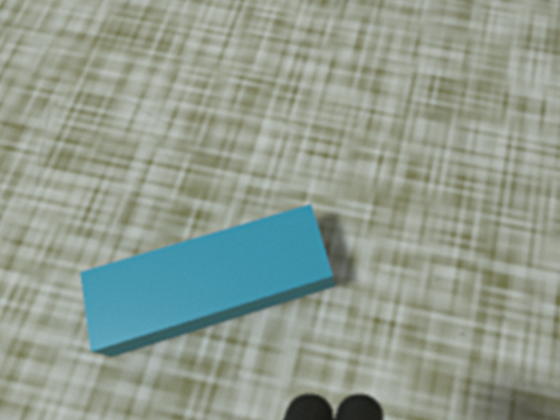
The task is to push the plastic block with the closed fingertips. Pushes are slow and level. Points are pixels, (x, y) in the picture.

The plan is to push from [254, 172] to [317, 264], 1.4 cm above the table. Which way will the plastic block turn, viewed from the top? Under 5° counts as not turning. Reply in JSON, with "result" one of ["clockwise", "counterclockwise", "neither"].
{"result": "clockwise"}
